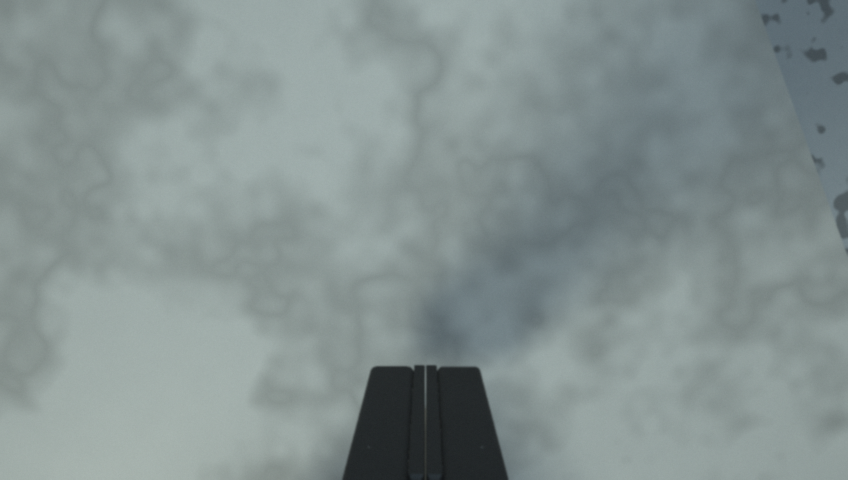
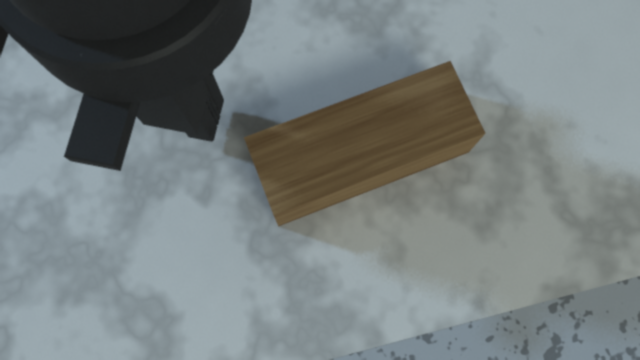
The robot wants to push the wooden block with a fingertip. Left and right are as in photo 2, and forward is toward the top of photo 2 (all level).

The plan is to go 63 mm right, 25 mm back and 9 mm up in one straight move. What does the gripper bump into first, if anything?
The wooden block
